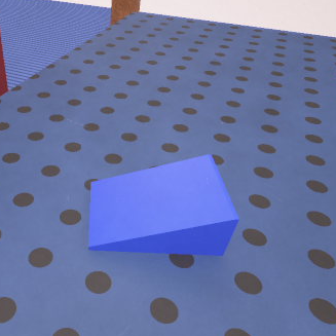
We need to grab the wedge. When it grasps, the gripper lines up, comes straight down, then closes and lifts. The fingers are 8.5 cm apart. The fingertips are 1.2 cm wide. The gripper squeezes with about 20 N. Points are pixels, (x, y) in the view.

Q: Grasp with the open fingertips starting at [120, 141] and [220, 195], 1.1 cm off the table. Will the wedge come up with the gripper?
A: No.
